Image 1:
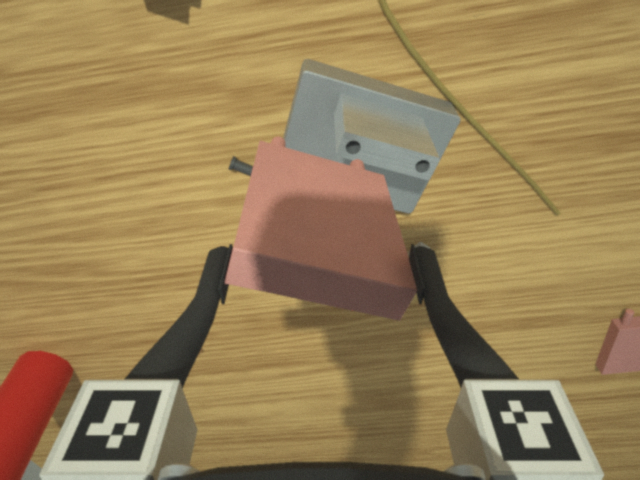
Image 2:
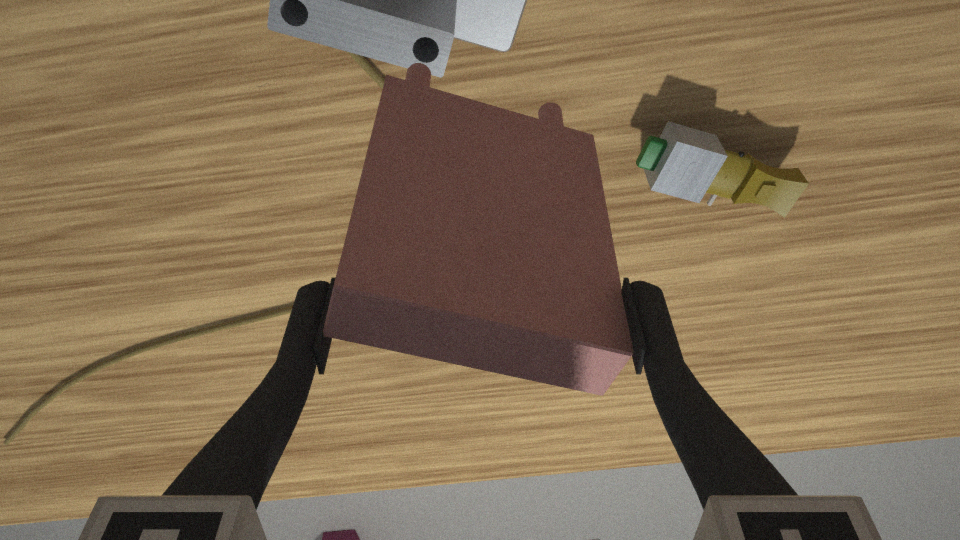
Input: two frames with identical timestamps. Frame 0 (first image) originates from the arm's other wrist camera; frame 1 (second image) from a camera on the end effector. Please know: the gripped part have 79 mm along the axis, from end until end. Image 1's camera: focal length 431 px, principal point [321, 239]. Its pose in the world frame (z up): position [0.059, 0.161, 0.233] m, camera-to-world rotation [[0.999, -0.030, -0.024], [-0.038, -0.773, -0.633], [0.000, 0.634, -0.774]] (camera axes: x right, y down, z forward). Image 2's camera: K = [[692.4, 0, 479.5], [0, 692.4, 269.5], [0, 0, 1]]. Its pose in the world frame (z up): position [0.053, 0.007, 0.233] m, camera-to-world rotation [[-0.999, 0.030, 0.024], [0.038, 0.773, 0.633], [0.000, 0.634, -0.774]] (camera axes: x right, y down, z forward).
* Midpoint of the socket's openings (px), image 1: [388, 157]
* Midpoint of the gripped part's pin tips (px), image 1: [318, 154]
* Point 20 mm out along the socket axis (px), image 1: [394, 181]
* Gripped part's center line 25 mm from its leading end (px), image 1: [319, 184]
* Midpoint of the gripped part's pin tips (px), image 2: [485, 92]
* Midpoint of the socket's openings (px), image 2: [361, 31]
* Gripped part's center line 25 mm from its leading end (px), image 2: [484, 151]
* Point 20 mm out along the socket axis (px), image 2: [349, 64]
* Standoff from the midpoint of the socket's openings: 14.7 mm
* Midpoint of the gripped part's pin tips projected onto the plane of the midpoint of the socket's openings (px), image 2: [485, 67]
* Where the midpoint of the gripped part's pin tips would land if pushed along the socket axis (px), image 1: [318, 137]
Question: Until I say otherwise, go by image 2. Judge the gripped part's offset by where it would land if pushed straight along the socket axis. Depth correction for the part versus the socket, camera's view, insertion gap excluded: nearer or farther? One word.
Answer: nearer
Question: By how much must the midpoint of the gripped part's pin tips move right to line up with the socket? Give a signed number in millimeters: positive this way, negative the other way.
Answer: -31.9
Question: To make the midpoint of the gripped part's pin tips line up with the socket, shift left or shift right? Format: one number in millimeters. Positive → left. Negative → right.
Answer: 31.9
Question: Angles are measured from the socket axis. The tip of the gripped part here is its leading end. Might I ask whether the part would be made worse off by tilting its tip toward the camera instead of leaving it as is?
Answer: Yes
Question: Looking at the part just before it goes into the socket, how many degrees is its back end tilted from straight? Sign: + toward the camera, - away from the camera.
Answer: -4°
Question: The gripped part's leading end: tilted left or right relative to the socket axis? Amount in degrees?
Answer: 0°
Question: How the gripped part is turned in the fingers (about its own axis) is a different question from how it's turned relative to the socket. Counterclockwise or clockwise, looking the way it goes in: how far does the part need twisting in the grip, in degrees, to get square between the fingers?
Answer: counterclockwise, 17 degrees
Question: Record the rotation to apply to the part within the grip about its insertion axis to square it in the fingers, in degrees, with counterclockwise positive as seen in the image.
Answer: +17°
